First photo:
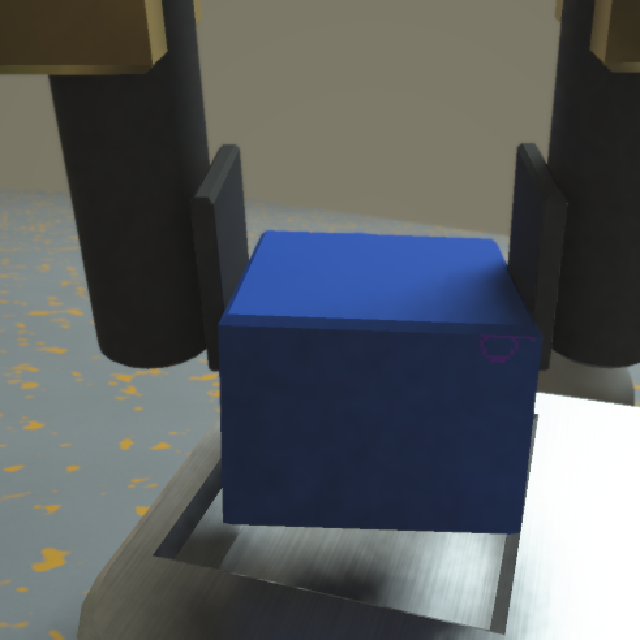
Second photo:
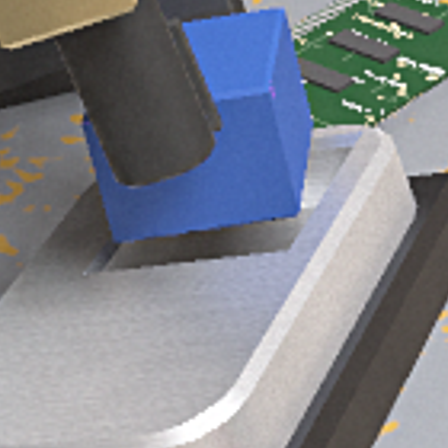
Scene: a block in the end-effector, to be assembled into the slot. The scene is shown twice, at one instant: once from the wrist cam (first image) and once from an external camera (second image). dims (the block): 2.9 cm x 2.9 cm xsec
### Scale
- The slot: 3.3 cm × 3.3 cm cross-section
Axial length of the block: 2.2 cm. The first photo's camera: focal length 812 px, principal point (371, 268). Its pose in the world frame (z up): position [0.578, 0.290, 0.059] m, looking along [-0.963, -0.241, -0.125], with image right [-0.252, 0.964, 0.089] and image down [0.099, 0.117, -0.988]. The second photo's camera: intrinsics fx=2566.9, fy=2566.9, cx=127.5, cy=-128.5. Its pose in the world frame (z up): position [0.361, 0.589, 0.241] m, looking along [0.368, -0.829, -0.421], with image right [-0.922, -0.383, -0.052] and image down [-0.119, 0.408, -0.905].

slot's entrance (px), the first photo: (369, 476)
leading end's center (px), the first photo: (372, 454)
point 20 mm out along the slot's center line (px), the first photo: (369, 326)
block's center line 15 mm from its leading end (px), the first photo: (377, 334)
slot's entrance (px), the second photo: (224, 201)
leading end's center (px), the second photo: (217, 185)
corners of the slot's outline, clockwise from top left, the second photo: (172, 162), (351, 137), (282, 246), (94, 268)
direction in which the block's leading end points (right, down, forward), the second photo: [0.24, 0.91, 0.34]
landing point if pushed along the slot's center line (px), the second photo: (224, 203)
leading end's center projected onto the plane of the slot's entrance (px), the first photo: (371, 476)
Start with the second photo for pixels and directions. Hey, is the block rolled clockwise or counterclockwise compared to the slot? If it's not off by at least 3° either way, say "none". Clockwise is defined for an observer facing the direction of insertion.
counterclockwise
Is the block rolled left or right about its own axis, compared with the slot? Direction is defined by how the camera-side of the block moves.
right
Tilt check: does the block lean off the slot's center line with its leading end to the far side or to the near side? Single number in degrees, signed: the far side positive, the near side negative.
4
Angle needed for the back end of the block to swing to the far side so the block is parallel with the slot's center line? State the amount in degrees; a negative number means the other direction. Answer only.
4
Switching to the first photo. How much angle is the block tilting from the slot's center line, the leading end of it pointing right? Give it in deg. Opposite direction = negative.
-2
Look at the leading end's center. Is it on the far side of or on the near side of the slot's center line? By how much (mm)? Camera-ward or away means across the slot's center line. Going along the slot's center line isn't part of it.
0.1 mm to the near side
